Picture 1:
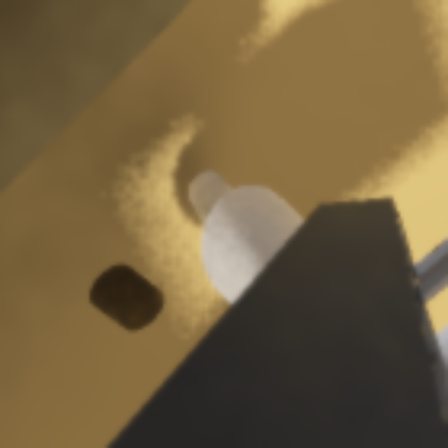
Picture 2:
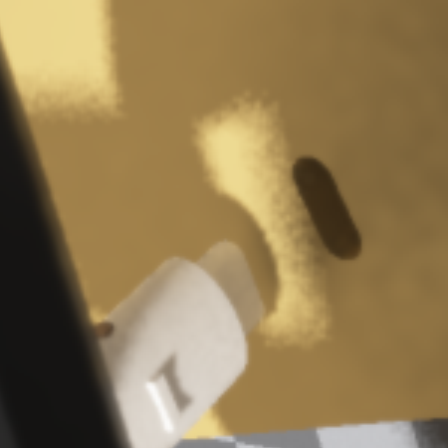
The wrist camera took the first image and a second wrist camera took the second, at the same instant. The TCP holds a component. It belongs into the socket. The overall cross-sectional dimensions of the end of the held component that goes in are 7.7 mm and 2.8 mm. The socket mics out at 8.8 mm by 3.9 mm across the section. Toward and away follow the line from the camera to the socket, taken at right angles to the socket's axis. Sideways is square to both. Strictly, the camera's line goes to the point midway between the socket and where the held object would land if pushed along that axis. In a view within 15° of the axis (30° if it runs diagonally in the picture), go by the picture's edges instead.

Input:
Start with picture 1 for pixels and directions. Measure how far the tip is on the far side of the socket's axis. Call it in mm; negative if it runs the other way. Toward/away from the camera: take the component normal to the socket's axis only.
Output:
-4.0

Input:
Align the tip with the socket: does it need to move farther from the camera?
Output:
yes

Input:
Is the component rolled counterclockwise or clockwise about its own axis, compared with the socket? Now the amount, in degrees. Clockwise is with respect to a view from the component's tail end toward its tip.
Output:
clockwise, 14 degrees

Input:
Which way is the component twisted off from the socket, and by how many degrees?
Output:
Clockwise, 14°

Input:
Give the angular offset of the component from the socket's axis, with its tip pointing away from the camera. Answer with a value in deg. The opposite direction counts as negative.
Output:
7

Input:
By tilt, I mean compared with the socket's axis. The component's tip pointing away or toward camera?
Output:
away
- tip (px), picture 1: (214, 207)
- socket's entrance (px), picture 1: (127, 298)
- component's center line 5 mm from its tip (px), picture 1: (247, 242)
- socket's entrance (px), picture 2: (326, 208)
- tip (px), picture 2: (241, 279)
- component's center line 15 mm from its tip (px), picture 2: (127, 394)
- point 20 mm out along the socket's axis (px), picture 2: (155, 335)
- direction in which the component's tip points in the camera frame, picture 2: [0.60, -0.50, 0.62]
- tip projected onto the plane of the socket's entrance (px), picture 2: (260, 265)
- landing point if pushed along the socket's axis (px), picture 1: (195, 188)

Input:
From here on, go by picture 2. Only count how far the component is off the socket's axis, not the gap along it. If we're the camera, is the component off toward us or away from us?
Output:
away from us

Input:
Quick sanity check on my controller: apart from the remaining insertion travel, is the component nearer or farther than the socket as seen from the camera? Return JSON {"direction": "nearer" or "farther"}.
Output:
{"direction": "farther"}

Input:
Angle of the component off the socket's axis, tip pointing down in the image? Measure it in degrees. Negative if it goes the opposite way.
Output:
-7

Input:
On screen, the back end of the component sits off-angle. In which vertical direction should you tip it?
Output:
Up
